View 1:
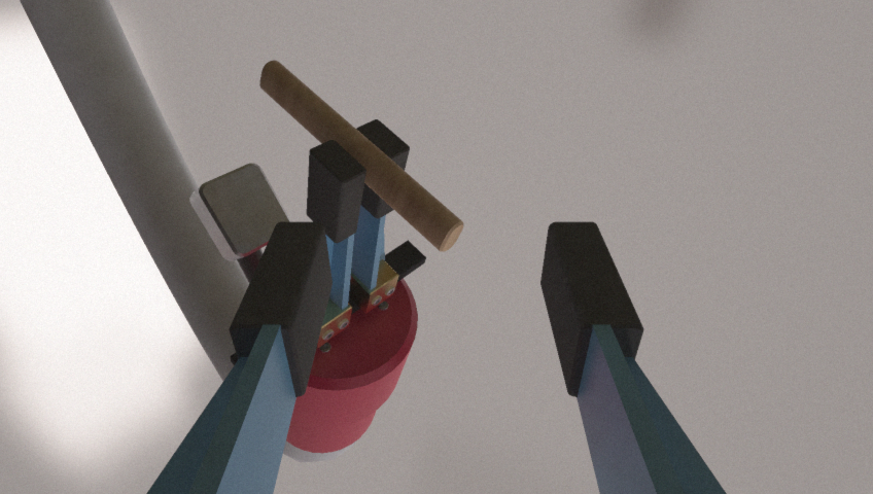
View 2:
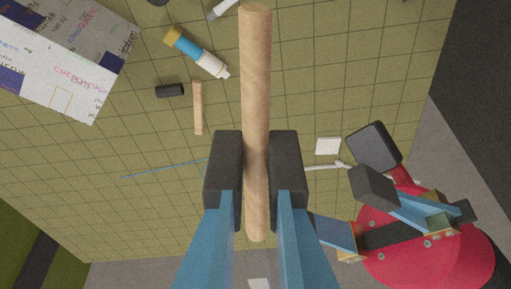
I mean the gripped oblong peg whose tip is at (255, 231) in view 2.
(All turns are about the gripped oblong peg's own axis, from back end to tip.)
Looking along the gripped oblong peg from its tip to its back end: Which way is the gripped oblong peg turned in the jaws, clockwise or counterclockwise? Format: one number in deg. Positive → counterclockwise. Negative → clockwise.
-14
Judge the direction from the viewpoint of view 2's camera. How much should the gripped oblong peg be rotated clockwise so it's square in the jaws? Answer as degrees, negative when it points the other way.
14
